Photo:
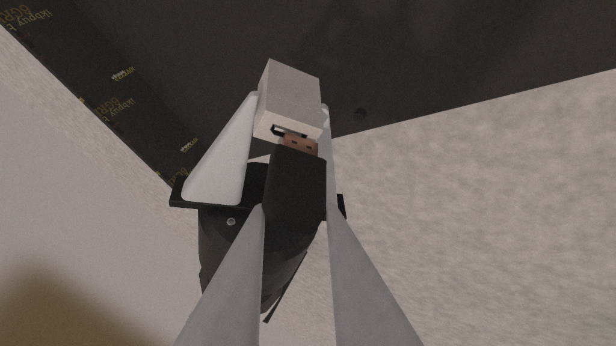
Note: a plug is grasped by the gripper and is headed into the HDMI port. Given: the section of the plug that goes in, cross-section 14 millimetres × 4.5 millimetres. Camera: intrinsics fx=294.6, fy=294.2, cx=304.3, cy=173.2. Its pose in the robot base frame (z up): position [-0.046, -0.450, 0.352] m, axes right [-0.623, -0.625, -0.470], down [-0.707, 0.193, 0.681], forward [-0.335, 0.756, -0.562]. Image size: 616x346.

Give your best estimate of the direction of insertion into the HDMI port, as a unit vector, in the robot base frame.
[0.38, 0.33, -0.87]
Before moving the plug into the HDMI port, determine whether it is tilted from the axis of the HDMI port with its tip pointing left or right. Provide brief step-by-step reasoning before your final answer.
Tip at (300,140)
30 mm back along its center line: (294,203)
If it were straight, that would be at (302,205)
The difference has a component of 7.4 px left
At about 2.97 px/mm, that's 7.4 / 2.97 = 2.5 mm
Its tail end leans asin(2.5 / 30) = 5° that way, so its tip points right
=> right
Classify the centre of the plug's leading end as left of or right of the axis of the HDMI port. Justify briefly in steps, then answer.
Tip at (300,140), HDMI port at (288,134)
Gap along the axis ≈ 0.8 mm
Pushed straight in, it lands at (300,139)
Its miss has a component of 11.9 px right
Scale that way ≈ 2.52 px/mm
Offset = 11.9 / 2.52 = 4.7 mm
=> right
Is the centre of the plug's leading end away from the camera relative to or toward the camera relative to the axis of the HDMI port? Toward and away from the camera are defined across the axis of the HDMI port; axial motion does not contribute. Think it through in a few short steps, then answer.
Tip at (300,140), HDMI port at (288,134)
Gap along the axis ≈ 0.8 mm
Pushed straight in, it lands at (300,139)
Its miss has a component of 5.6 px away from the camera
Scale that way ≈ 1.78 px/mm
Offset = 5.6 / 1.78 = 3.1 mm
=> away
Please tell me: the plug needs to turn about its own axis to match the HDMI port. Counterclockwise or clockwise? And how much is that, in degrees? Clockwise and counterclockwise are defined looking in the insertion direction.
clockwise, 2°
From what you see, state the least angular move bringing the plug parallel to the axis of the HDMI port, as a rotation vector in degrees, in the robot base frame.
[2, -5, -1]
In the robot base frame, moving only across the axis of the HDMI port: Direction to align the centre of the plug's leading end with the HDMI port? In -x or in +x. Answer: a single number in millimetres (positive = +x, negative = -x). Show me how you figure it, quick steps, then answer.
Move right ≈ -4.7 mm, along [-0.63, -0.60, -0.50]
Move away from the camera ≈ -3.1 mm, along [-0.68, 0.73, -0.02]
x: -4.7 × -0.63 + -3.1 × -0.68 = 5.1 mm
=> 5.1
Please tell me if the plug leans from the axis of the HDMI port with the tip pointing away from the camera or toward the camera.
away
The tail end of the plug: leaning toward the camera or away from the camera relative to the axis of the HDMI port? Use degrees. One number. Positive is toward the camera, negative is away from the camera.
2
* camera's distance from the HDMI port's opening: 11.7 cm
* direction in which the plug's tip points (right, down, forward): [0.05, -0.77, 0.64]
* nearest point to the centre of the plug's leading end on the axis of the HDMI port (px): (288,135)
